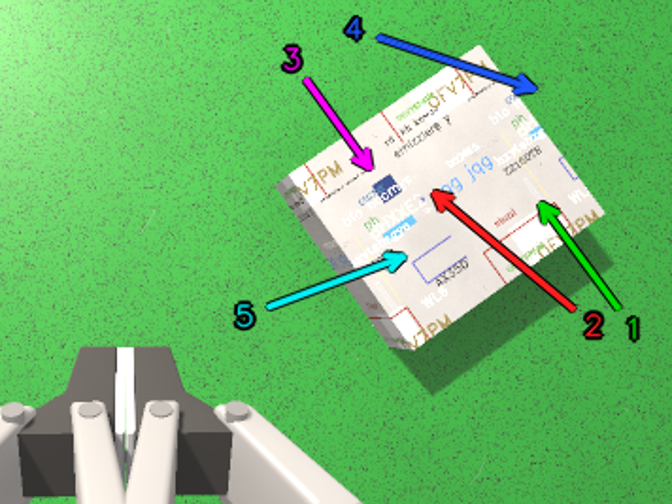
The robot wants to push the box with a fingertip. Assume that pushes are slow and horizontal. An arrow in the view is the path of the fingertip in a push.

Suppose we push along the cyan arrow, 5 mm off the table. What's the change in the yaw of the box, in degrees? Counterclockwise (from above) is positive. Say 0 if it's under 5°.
22
